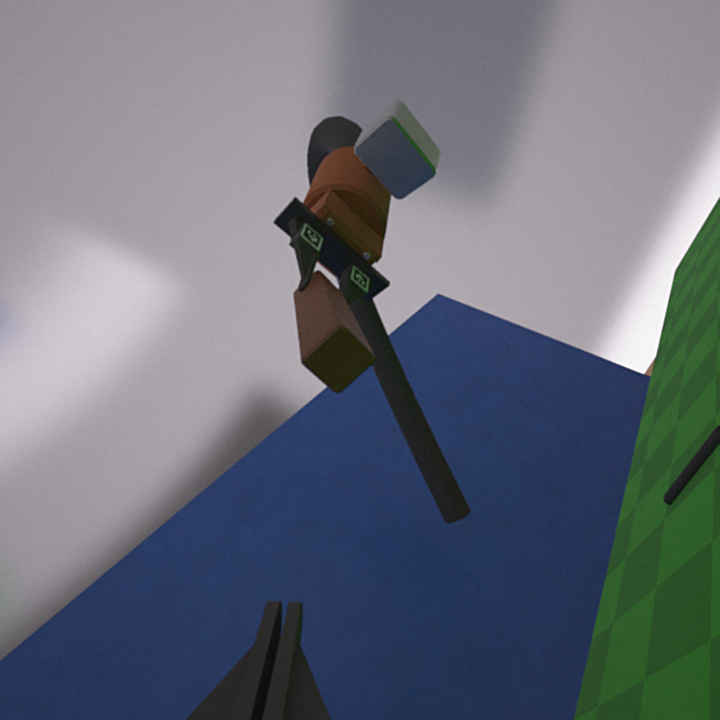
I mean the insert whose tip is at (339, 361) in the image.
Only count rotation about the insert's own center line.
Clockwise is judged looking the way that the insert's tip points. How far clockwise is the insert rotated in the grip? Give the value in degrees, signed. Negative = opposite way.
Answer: -6

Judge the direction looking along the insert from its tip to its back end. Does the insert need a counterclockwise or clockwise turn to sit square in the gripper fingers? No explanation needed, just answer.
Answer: counterclockwise

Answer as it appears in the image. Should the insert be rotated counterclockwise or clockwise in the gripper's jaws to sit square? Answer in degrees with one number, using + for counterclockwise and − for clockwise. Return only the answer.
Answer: 6
